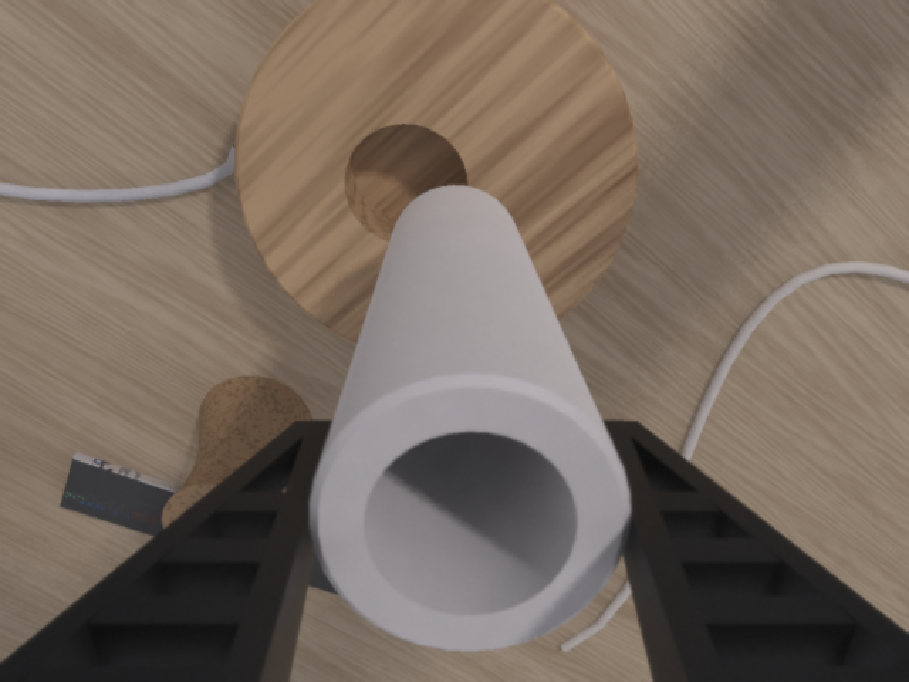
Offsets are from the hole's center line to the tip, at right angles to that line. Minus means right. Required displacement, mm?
15.4 mm

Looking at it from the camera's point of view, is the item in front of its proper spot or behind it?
behind

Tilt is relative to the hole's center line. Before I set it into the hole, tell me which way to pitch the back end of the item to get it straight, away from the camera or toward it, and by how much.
Away from the camera by 9°

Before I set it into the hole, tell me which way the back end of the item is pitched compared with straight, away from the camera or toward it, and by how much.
Toward the camera by 9°

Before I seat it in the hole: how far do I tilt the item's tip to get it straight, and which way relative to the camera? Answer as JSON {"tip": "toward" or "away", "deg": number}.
{"tip": "toward", "deg": 9}
